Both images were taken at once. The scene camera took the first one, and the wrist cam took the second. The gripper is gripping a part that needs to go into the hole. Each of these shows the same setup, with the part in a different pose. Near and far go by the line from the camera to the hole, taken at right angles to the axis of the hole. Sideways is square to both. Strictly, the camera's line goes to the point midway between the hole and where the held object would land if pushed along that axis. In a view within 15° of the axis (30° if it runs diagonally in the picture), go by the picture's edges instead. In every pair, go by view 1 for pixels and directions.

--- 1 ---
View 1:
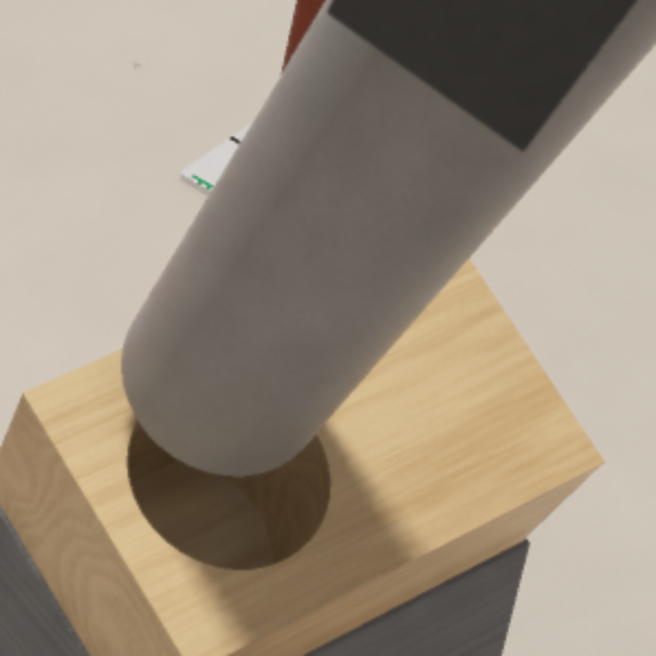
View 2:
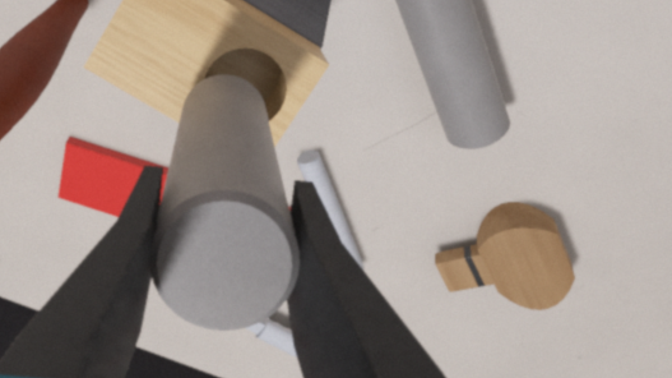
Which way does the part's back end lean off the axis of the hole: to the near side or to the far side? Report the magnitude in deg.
0°
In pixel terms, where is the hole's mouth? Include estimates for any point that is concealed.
(229, 471)
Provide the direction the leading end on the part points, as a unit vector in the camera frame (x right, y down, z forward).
[-0.24, 0.29, 0.93]
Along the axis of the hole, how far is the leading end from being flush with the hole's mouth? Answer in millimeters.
6.7 mm

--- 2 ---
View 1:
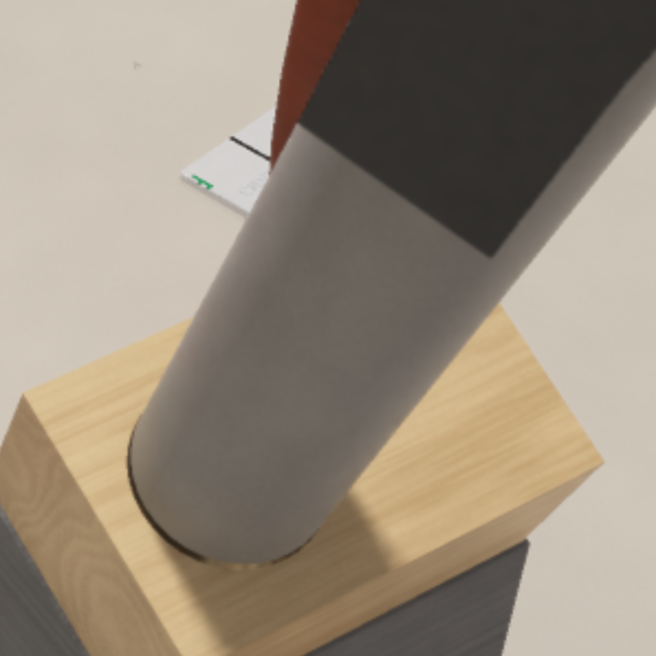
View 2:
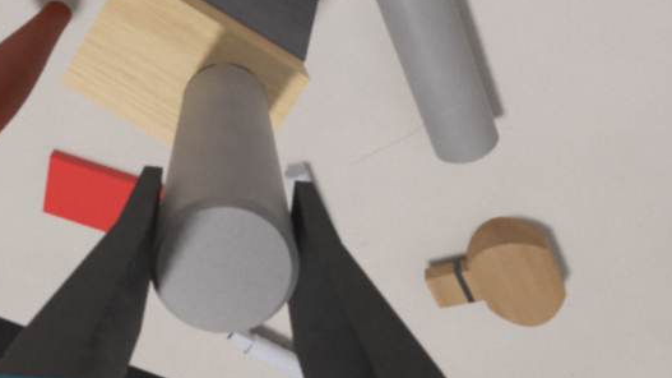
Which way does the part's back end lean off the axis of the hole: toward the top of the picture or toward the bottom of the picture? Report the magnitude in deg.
0°
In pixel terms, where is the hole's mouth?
(229, 471)
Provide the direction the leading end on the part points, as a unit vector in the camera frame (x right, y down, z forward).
[-0.19, 0.32, 0.93]
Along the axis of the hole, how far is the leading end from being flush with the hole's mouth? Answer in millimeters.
0.2 mm

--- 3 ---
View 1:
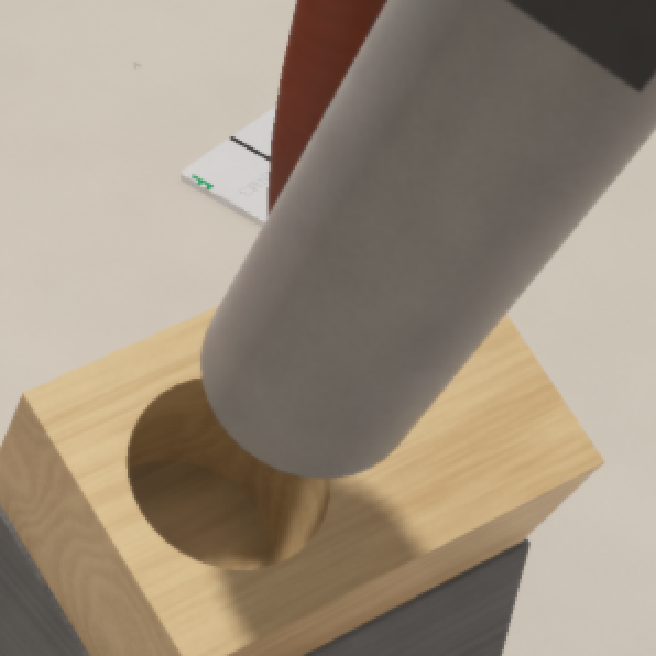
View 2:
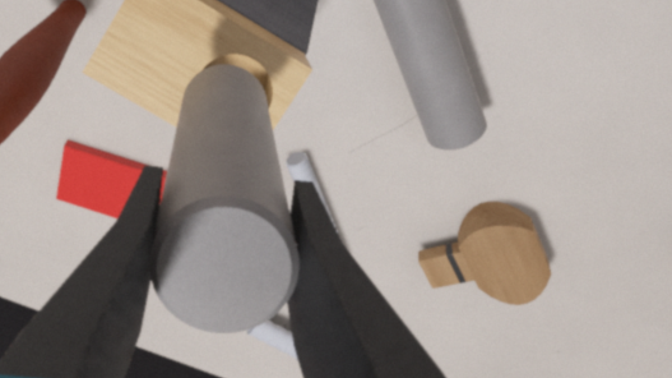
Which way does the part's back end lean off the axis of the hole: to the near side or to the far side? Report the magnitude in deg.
0°
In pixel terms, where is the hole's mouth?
(229, 471)
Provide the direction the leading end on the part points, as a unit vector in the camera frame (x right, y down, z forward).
[-0.20, 0.33, 0.92]
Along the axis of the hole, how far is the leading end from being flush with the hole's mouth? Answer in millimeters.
22.5 mm

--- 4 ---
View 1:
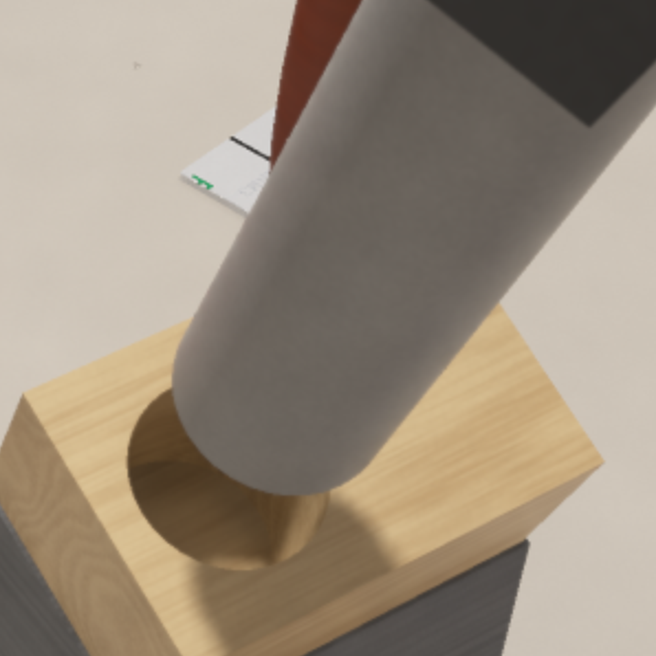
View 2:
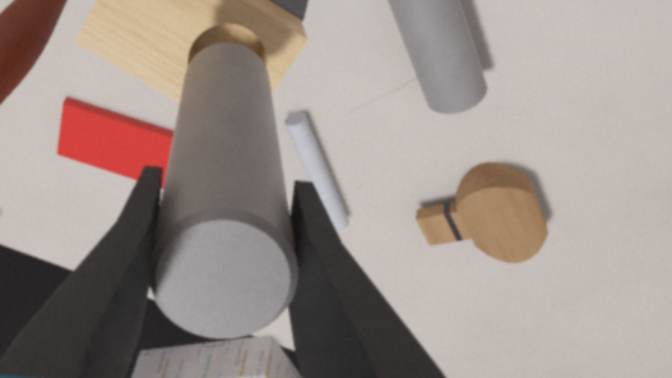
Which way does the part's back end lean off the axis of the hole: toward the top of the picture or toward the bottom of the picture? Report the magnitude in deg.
0°
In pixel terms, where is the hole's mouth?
(229, 471)
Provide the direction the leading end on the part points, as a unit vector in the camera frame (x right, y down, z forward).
[-0.19, 0.32, 0.93]
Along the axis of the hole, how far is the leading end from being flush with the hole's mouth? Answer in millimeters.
21.4 mm

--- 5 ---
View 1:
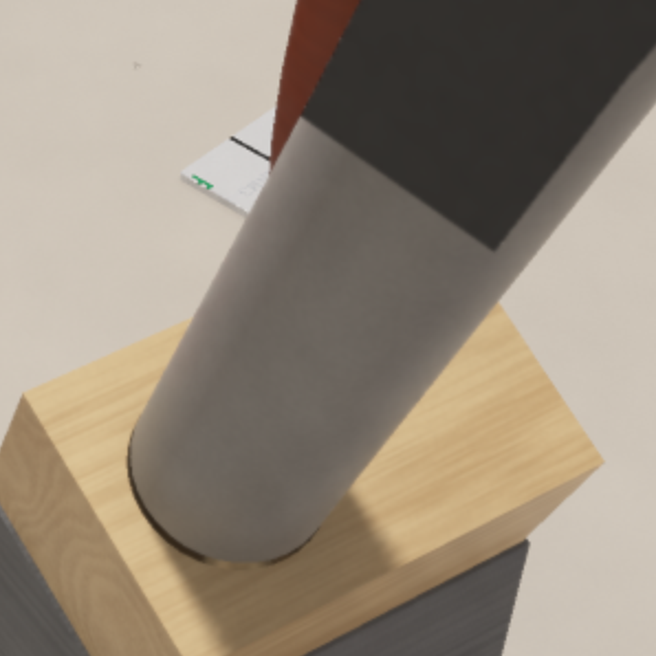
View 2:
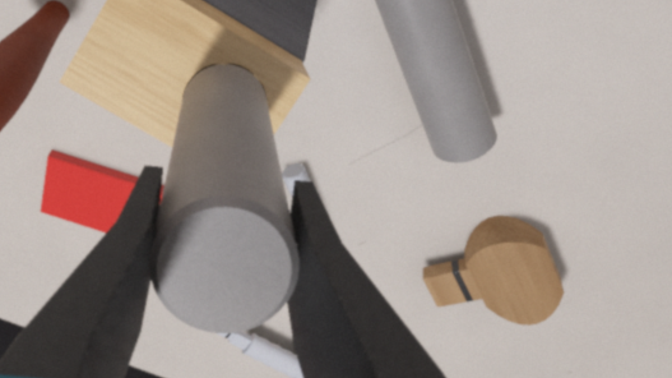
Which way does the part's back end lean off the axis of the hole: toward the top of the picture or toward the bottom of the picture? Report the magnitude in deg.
0°
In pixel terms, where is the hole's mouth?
(229, 471)
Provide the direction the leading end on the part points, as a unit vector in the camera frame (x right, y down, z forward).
[-0.20, 0.33, 0.92]
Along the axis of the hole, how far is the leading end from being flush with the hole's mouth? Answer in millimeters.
0.2 mm
